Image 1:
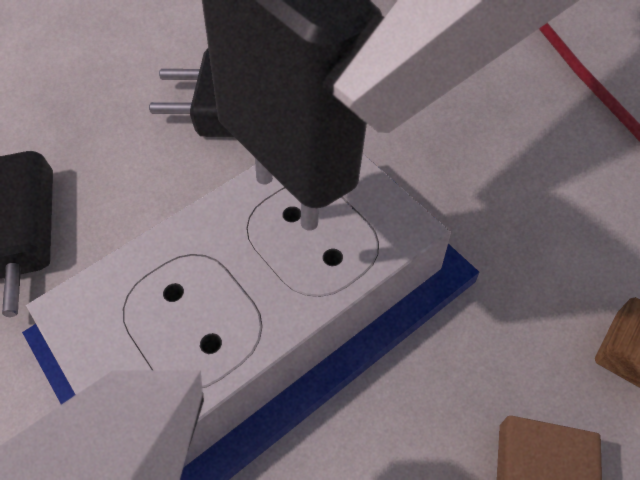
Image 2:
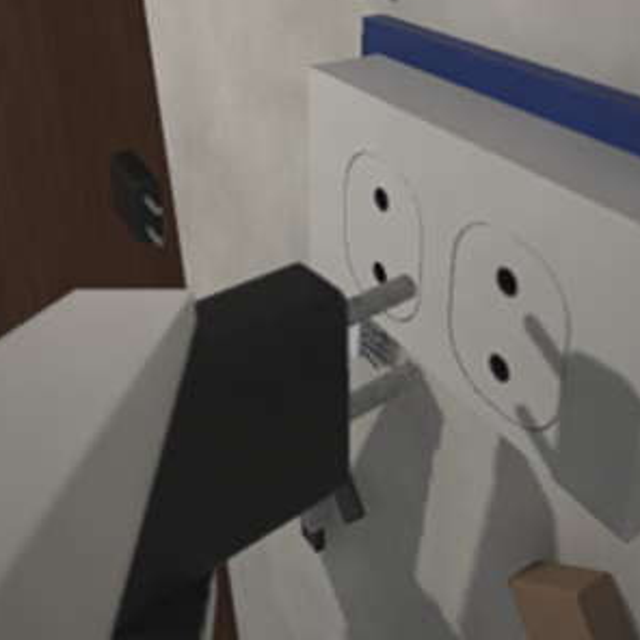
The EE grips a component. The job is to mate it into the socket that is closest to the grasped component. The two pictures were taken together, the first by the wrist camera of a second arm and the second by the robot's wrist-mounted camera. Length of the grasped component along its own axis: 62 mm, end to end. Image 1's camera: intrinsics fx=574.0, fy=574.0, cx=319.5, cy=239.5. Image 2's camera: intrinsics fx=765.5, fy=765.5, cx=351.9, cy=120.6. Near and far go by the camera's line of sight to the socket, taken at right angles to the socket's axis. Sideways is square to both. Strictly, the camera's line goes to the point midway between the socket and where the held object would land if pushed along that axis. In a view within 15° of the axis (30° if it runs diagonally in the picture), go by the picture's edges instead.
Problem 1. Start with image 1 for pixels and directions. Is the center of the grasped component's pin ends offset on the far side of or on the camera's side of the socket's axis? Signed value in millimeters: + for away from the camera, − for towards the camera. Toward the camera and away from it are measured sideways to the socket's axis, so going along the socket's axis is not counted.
0

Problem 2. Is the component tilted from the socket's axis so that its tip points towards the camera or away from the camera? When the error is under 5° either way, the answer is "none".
none

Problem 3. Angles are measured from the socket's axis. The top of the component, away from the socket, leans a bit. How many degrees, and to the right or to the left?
5° to the right
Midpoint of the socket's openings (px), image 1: (311,235)
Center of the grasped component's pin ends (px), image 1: (286,201)
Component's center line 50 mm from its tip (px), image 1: (284,31)
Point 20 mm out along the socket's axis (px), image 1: (307,193)
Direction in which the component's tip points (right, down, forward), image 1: [-0.04, 0.58, 0.81]
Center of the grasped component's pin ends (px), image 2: (409,331)
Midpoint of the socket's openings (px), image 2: (502,326)
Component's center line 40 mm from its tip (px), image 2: (209,431)
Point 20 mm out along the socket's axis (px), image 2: (417,362)
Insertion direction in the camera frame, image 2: [0.84, -0.18, 0.51]
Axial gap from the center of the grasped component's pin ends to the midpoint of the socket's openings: 18 mm
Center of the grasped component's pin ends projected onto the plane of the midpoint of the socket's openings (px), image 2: (485,301)
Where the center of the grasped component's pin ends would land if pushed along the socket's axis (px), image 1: (292,239)

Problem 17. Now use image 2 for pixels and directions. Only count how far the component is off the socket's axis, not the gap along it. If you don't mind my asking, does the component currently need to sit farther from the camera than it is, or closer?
closer

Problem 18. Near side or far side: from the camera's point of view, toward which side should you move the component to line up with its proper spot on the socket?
Near side

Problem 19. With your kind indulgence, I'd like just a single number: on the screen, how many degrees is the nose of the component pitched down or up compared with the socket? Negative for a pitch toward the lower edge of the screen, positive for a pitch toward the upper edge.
+4°

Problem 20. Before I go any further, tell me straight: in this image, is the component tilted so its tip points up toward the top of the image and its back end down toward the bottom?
Yes

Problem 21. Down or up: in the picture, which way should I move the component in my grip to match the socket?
down
